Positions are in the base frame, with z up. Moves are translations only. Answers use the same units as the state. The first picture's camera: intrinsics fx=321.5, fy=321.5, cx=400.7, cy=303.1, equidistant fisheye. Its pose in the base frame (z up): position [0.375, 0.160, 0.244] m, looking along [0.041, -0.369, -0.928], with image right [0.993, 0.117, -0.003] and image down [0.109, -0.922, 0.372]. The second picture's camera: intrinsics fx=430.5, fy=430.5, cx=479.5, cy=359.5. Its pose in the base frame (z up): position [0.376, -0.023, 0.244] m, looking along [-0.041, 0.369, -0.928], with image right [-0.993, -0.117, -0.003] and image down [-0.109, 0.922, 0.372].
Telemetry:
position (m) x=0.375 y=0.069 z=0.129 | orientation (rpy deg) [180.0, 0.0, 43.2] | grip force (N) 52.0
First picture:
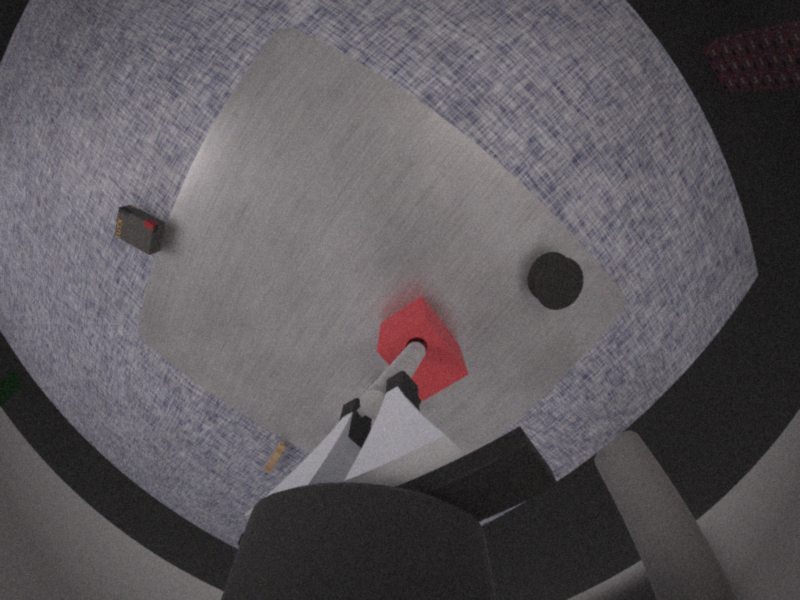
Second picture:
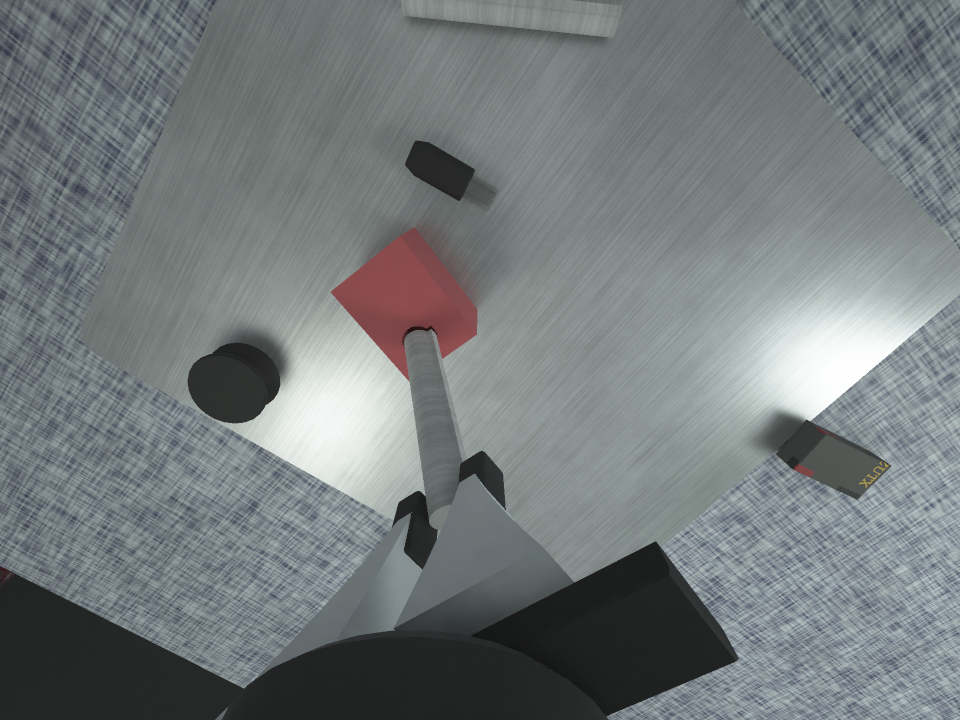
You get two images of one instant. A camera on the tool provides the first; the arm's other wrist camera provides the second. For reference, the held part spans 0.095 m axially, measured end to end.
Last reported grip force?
52.0 N

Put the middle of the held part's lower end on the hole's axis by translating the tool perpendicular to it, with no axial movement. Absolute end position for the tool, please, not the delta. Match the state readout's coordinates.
x=0.376 y=0.070 z=0.129
